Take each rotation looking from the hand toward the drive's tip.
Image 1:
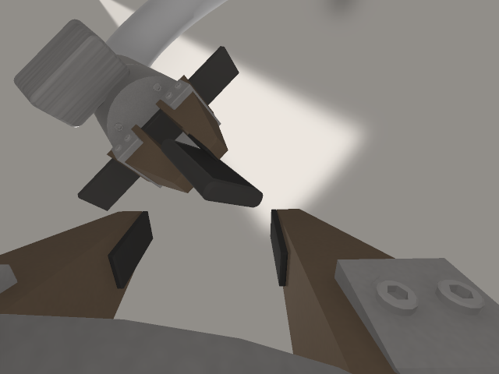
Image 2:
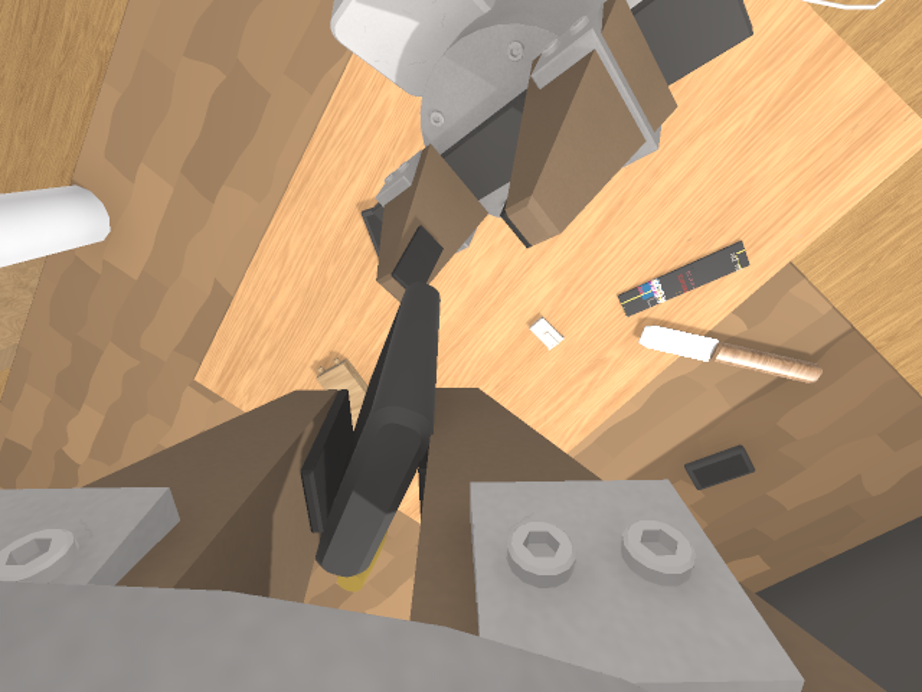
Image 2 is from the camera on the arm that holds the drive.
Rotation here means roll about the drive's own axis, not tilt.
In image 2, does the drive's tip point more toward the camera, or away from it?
Away
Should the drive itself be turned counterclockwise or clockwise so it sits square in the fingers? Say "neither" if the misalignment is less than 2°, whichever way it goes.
Counterclockwise
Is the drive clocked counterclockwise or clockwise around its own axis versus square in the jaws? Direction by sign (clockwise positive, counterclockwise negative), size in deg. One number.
24
